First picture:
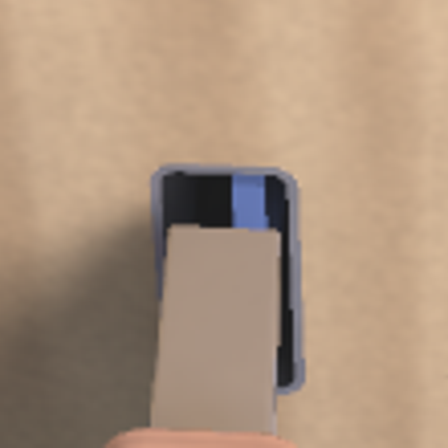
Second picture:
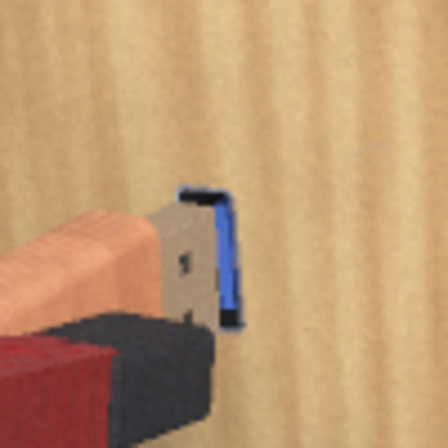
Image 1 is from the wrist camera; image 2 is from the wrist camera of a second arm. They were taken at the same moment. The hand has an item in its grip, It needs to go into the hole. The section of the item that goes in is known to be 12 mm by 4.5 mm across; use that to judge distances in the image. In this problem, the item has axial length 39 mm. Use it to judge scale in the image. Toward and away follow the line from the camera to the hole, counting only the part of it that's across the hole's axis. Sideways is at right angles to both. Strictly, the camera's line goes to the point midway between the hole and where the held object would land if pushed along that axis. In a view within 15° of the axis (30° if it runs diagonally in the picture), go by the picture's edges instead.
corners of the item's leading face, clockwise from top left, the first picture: [168, 221], [280, 225], [276, 430], [169, 426]
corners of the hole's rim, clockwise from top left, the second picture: [179, 188], [230, 193], [241, 330], [191, 323]
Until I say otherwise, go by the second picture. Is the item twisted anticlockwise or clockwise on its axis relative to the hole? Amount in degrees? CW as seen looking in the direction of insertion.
clockwise, 3°
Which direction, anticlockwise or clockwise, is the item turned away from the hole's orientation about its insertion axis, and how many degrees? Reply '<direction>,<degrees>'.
clockwise,3
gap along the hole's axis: 2 mm
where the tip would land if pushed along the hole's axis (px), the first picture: [229, 282]
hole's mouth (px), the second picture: [210, 259]
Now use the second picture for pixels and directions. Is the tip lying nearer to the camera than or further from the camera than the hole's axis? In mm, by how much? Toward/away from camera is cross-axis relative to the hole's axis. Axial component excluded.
0 mm
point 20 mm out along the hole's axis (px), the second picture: [84, 337]
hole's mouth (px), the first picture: [229, 281]
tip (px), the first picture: [223, 328]
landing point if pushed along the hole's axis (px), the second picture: [210, 260]
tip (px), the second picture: [196, 268]
